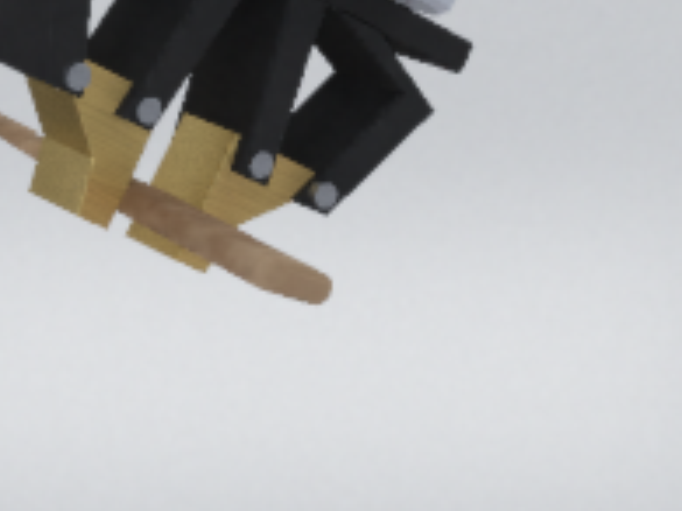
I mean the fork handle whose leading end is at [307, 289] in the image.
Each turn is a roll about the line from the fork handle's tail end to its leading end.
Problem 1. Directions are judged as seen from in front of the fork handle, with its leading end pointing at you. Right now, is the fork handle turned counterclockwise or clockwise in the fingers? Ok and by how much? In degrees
counterclockwise, 6.4°
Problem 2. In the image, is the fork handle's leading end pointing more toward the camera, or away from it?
toward
